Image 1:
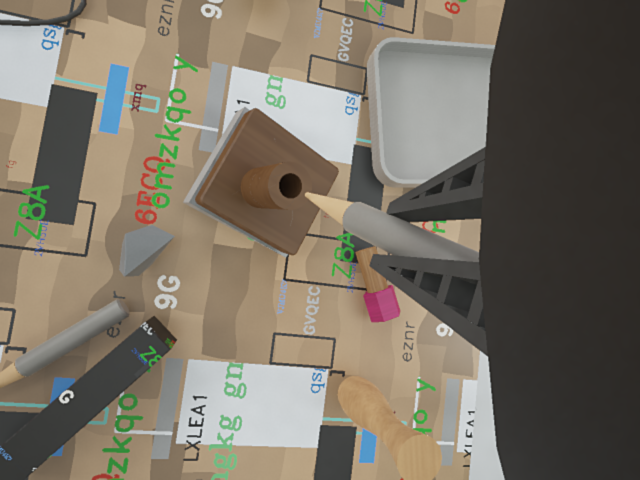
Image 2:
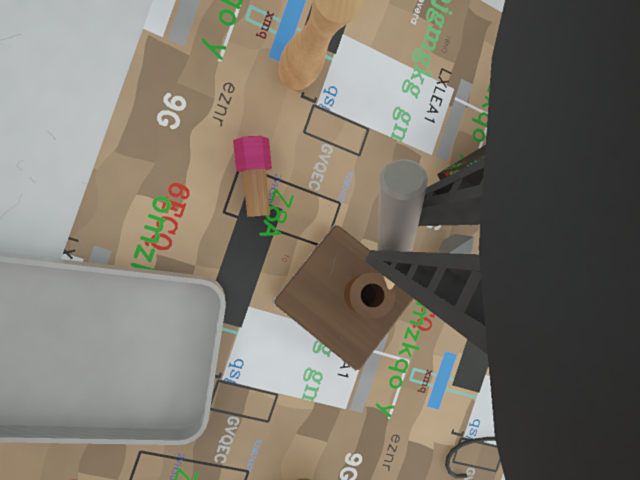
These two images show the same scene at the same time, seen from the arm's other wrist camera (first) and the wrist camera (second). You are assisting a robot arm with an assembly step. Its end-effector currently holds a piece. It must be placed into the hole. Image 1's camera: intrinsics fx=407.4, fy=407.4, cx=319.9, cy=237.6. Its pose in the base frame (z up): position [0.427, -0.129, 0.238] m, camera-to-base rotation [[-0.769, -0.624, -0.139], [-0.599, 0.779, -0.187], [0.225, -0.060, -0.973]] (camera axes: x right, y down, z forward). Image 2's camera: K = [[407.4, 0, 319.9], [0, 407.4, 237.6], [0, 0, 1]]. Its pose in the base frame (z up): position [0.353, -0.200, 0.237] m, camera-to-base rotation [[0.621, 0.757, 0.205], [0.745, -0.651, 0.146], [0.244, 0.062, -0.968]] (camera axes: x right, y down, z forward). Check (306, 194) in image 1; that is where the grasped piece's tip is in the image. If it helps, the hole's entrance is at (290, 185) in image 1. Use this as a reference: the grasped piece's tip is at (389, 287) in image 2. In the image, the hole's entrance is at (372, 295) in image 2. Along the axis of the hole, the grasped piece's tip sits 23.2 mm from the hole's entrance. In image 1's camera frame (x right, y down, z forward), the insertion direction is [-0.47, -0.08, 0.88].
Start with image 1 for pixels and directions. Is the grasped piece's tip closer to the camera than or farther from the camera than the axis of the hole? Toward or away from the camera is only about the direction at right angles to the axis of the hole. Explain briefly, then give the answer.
Tip at (306, 194), hole at (290, 185)
Gap along the axis ≈ 23.2 mm
Pushed straight in, it lands at (283, 195)
Its miss has a component of 7.6 px closer to the camera
Scale that way ≈ 2.1 px/mm
Offset = 7.6 / 2.1 = 3.6 mm
Answer: Closer
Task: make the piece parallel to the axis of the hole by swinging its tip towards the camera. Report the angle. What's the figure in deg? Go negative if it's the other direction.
-9
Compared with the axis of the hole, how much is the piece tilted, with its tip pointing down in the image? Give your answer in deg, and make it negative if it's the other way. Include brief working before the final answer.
Tip at (306, 194)
50 mm back along its center line: (402, 239)
If it were straight, that would be at (386, 193)
The difference has a component of 48.6 px down in the image
At about 3.45 px/mm, that's 48.6 / 3.45 = 14.1 mm
Its rear end leans asin(14.1 / 50) = 16° that way, so its tip points up in the image
Answer: -16
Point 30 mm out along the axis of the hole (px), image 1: (323, 183)
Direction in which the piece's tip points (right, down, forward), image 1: [-0.59, -0.34, 0.73]
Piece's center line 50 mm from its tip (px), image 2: (396, 236)
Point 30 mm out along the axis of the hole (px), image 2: (383, 296)
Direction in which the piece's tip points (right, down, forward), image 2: [0.12, 0.41, 0.90]
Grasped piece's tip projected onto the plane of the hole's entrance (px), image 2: (380, 287)
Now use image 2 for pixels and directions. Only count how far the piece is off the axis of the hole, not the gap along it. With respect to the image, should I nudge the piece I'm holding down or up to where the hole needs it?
down
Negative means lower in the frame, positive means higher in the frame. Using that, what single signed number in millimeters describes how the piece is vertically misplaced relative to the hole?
+3.6 mm
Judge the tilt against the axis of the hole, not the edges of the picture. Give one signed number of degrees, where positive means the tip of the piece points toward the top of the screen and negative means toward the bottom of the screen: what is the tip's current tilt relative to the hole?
-17
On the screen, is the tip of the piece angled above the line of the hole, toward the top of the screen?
No
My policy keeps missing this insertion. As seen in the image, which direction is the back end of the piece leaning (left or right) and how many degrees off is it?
Left, 7 degrees
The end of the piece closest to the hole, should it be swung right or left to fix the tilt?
It should be swung left.
